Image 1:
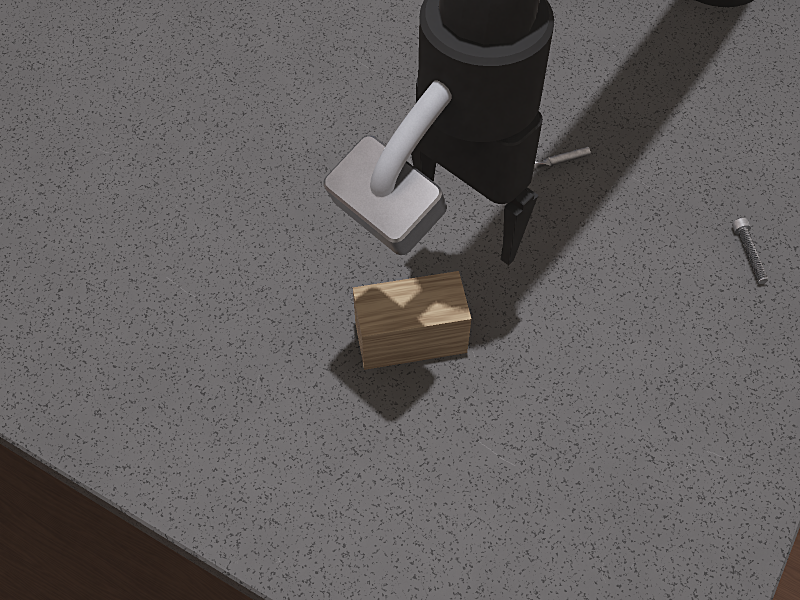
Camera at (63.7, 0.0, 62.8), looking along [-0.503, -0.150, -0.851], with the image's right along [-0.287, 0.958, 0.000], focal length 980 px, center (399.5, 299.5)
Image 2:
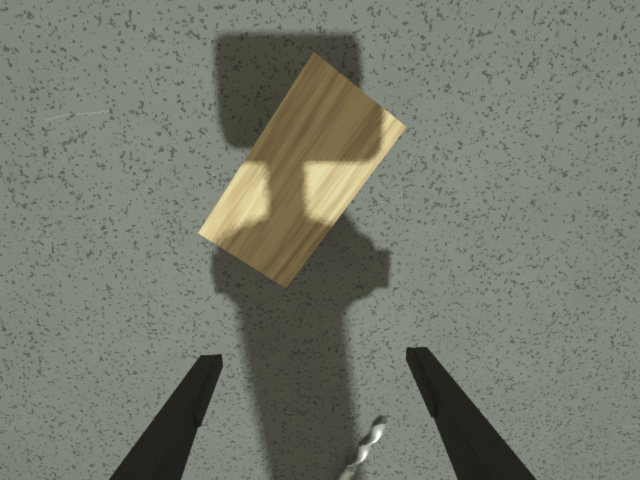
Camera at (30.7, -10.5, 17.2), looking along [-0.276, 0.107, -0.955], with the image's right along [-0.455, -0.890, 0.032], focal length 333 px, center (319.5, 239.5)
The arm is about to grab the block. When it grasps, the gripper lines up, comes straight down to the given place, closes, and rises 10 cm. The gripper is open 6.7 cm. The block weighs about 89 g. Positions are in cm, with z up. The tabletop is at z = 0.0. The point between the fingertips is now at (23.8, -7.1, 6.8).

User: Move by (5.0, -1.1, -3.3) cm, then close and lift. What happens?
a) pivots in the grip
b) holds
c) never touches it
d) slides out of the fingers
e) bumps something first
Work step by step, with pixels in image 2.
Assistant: Open fingertips: (201, 208) and (362, 204)
Their height above the table: 3.5 cm
Way in: clear.
The fingers overlap it by 1.4 cm from their tips.
Width at the pads: 5.3 cm
Once gripped, the pads press on it about 25° from head-on.
Weight: about 89 g
Center of mass: (300, 174), 1.4 cm horizontally from the middle of where it's gripped
The pads can hold that.
Answer: b
